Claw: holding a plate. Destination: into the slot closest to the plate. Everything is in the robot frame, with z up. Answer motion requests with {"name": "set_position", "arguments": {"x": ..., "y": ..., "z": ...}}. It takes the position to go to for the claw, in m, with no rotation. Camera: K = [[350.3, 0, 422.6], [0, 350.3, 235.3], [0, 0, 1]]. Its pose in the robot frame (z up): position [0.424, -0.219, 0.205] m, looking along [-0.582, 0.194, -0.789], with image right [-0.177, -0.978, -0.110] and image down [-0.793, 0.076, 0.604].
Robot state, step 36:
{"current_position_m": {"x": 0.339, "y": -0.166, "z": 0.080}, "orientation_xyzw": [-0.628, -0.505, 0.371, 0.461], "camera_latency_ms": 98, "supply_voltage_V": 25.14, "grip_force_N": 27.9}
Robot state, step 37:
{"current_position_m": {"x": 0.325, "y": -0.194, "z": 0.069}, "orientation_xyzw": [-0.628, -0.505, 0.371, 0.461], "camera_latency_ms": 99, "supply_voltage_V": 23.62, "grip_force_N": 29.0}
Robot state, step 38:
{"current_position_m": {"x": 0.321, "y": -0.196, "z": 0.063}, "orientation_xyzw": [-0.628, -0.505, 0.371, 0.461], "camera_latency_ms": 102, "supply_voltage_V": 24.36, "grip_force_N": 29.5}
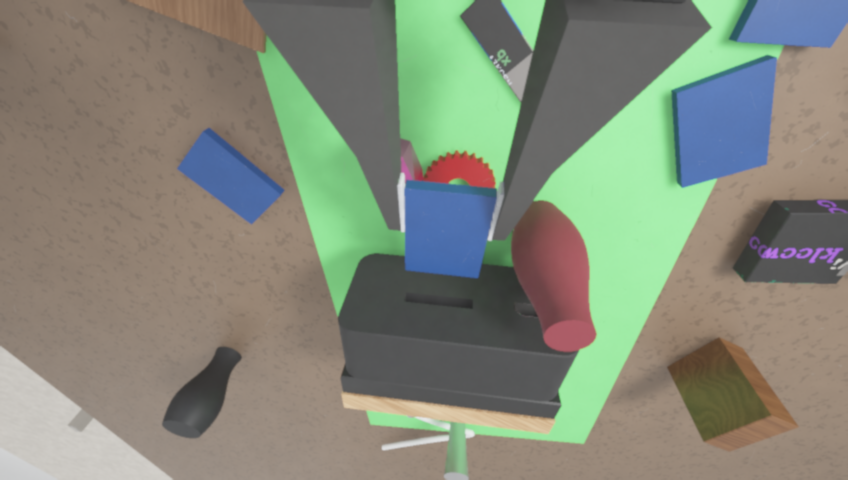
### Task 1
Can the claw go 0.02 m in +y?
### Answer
{"name": "set_position", "arguments": {"x": 0.321, "y": -0.176, "z": 0.063}}
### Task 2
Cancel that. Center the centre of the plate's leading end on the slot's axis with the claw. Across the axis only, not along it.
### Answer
{"name": "set_position", "arguments": {"x": 0.321, "y": -0.196, "z": 0.063}}
